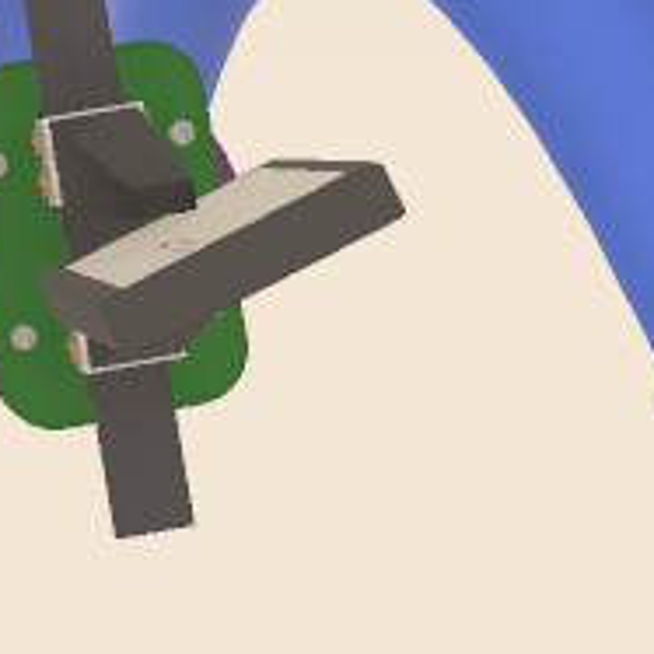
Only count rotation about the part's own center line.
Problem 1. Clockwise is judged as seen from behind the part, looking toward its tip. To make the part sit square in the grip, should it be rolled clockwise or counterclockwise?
counterclockwise
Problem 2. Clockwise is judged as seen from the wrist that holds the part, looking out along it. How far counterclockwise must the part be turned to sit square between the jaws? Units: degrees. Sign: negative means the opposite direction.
17
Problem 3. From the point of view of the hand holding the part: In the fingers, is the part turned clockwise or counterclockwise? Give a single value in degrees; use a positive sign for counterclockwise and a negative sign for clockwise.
-17
